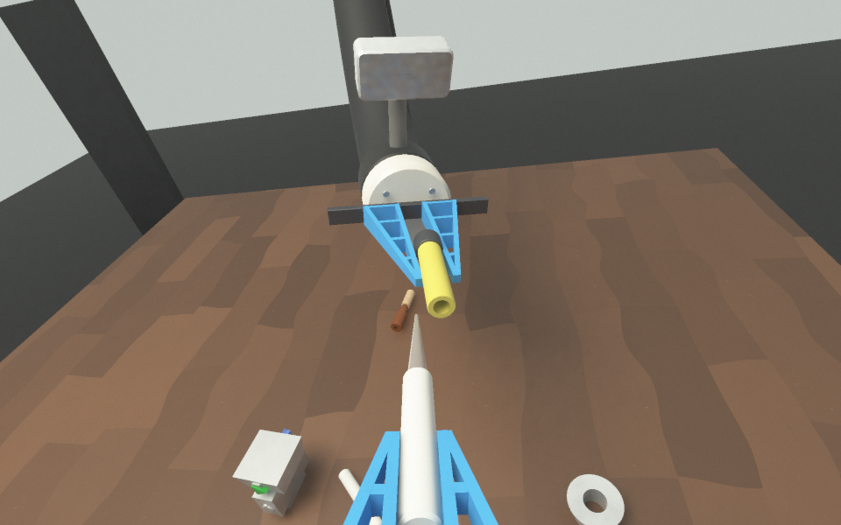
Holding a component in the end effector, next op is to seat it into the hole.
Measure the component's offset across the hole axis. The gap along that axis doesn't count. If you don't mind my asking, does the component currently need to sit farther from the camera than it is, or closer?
closer
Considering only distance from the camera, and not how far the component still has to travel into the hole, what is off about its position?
It is too far from the camera
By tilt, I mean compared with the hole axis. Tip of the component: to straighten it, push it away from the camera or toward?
Toward
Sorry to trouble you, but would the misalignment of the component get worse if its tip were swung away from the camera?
Yes
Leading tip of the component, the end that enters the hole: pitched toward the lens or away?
Away
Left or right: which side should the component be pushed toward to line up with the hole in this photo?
right
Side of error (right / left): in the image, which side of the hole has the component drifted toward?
Left
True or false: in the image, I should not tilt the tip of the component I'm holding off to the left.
False
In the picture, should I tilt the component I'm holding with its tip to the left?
Yes
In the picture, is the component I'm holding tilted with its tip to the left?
No
